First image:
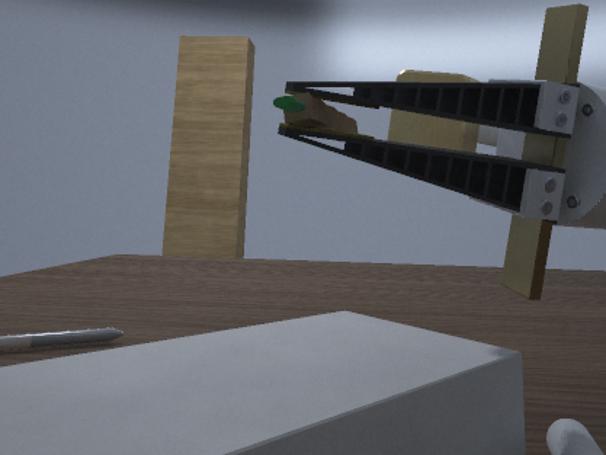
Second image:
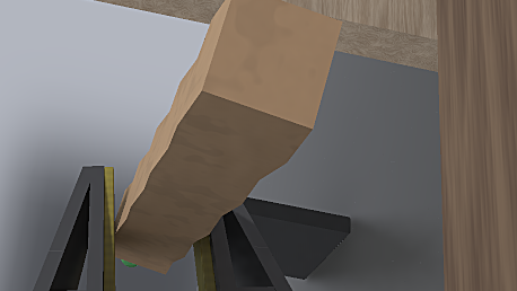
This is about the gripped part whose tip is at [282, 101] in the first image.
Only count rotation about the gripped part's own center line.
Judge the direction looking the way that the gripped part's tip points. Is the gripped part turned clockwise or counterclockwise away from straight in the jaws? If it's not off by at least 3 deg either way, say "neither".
Clockwise
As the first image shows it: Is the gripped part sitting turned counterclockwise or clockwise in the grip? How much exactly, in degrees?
Counterclockwise, 19 deg
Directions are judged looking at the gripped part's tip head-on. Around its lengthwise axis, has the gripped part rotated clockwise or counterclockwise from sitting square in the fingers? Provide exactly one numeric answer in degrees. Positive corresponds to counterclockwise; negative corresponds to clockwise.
+19
